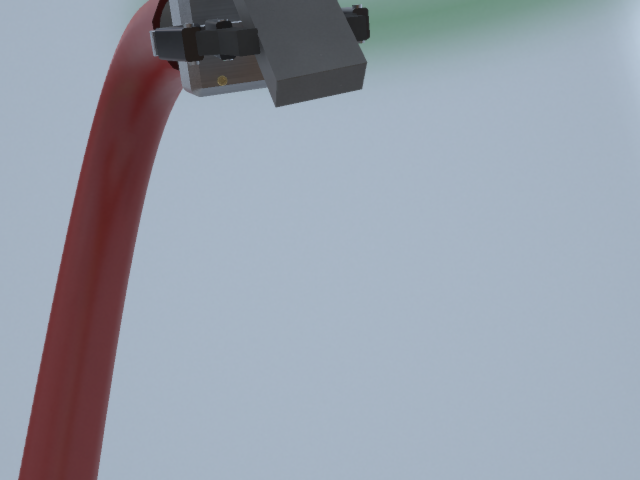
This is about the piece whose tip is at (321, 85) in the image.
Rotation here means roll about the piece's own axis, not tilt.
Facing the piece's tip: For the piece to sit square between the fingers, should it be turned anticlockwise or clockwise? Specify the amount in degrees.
6 degrees clockwise
